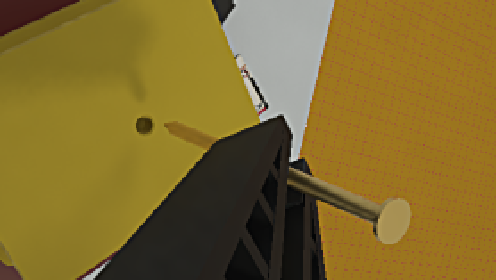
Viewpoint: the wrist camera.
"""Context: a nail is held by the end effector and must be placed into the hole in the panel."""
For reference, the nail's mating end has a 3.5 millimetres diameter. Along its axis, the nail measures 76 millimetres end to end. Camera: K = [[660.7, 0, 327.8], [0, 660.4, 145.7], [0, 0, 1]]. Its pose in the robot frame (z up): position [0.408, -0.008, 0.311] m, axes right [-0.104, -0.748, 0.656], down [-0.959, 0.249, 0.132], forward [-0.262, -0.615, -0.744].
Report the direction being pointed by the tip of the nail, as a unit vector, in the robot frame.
[0.10, -0.01, -1.00]
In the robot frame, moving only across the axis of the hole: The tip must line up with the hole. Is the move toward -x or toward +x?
-x
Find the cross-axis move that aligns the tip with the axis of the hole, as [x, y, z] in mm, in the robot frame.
[-1.0, 1.2, 0.0]
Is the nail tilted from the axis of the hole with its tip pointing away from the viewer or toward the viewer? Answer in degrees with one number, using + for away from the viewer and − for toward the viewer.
-2
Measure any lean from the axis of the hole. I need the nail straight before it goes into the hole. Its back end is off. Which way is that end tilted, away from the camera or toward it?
Away from the camera.
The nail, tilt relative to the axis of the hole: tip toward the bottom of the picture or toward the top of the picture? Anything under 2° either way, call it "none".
up
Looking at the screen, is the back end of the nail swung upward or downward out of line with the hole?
downward
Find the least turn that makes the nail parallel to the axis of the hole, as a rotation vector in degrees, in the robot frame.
[1, 6, 0]
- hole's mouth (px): (144, 125)
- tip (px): (164, 124)
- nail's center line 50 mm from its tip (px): (293, 178)
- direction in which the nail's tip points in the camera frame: [-0.66, -0.23, 0.72]
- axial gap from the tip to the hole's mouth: 8.6 mm
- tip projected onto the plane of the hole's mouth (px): (148, 120)
